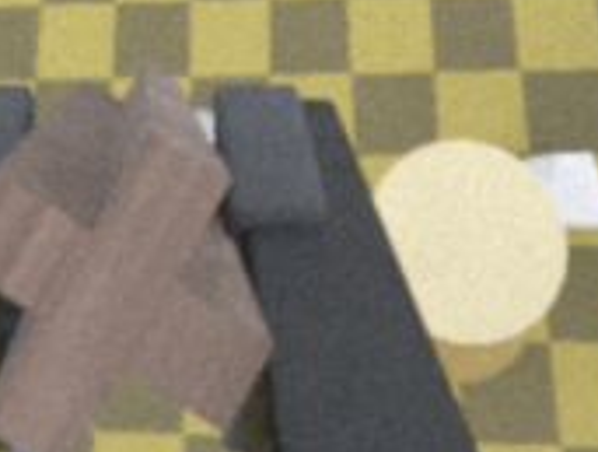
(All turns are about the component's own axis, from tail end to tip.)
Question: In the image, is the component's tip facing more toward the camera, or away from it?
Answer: Away
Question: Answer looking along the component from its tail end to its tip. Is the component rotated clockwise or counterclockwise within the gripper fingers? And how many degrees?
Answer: Clockwise, 31 degrees
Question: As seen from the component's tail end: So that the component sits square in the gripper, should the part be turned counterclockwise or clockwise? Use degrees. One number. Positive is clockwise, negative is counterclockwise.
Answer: -31
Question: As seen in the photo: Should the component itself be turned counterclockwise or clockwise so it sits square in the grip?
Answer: Counterclockwise
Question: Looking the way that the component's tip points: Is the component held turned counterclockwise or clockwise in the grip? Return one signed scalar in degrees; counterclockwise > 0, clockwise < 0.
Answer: -31
